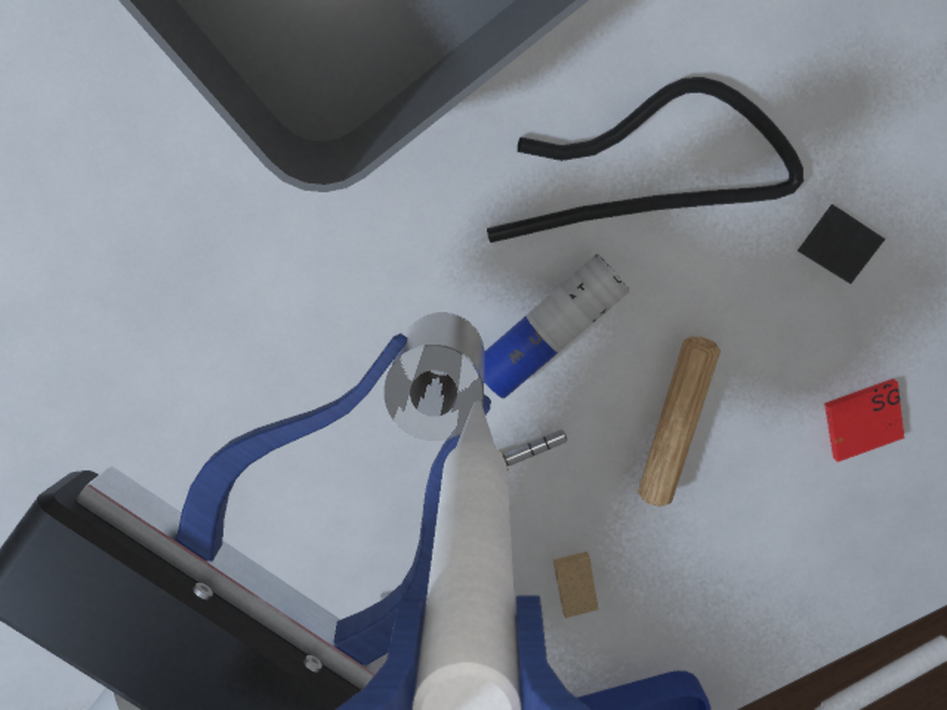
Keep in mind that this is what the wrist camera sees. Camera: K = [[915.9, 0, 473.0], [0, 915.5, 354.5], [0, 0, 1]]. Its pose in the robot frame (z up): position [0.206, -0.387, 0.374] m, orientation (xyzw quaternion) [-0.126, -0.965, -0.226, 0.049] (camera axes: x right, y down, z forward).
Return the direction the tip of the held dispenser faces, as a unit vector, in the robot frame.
[-0.11, 0.23, -0.97]

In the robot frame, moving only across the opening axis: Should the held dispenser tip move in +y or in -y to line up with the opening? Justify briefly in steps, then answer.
Move right ≈ -11.1 mm, along [-0.92, 0.34, 0.19]
Move away from the camera ≈ 0.0 mm, along [0.37, 0.91, 0.19]
y: -11.1 × 0.34 + 0.0 × 0.91 = -3.8 mm
Answer: -y

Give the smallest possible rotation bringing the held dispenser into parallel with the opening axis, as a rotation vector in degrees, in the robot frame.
[1, 0, 0]

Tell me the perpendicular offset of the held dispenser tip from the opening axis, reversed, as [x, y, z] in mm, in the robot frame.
[10.2, -3.7, -2.1]

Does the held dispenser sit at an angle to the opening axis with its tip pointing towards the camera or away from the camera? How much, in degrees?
towards, 1°
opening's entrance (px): [433, 393]
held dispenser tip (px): [477, 405]
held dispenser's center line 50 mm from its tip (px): [474, 482]
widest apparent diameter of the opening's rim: 48 px
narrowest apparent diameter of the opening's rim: 46 px
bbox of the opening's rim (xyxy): [410, 370, 457, 416]
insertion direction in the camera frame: [0.02, -0.22, 0.98]
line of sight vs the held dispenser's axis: 17°
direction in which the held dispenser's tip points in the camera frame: [0.01, -0.24, 0.97]
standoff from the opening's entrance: 5.3 mm
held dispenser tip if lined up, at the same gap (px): [432, 399]
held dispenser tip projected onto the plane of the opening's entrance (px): [477, 399]
